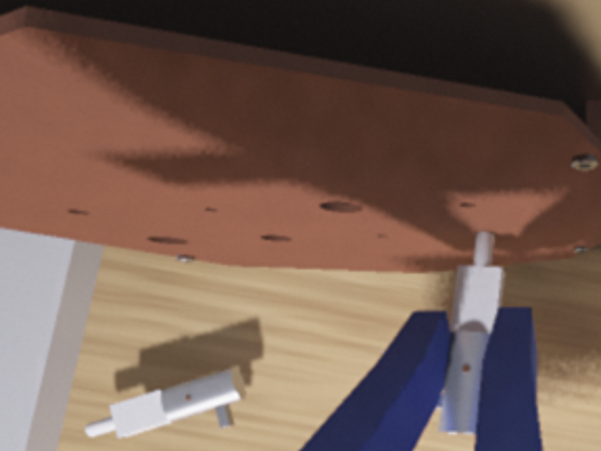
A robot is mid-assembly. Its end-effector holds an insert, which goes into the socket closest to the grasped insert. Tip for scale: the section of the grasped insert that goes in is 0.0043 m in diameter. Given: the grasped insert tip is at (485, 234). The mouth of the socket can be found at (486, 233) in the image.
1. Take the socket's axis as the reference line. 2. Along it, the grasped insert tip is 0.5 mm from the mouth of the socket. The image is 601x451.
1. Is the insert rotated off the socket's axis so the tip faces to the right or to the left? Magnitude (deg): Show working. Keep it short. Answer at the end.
Tip at (485, 234)
30 mm back along its center line: (471, 355)
If it were straight, that would be at (487, 357)
The difference has a component of 15.9 px to the left
At about 4.32 px/mm, that's 15.9 / 4.32 = 3.7 mm
Its tail end leans asin(3.7 / 30) = 7° that way, so its tip points to the right
So: Right, 7 deg

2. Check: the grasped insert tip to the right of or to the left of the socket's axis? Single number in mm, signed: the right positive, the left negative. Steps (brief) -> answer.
Tip at (485, 234), socket at (486, 233)
Gap along the axis ≈ 0.5 mm
Pushed straight in, it lands at (485, 232)
Its miss has a component of 0.8 px to the left
Scale that way ≈ 4.14 px/mm
Offset = 0.8 / 4.14 = 0.2 mm
So: -0.2

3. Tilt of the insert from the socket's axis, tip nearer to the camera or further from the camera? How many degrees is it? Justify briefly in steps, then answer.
If it were straight, the insert would be seen about 77° from end-on
It's seen about 70° from end-on
Its tail end leans 77 - 70 = 7° nearer to the camera, so its tip points further from the camera
So: Further, 7 deg
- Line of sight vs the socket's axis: 77 deg
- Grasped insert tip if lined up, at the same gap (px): (486, 235)
